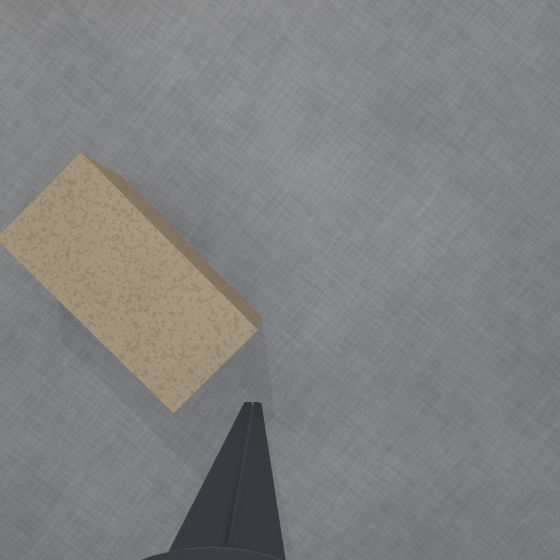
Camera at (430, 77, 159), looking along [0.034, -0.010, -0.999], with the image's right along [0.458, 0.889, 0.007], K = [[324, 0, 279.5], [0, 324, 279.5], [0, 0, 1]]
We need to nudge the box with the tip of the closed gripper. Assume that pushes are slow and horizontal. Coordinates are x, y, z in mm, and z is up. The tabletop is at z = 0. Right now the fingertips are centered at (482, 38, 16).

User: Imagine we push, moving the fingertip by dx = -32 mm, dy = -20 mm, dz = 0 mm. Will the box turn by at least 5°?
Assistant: Yes.
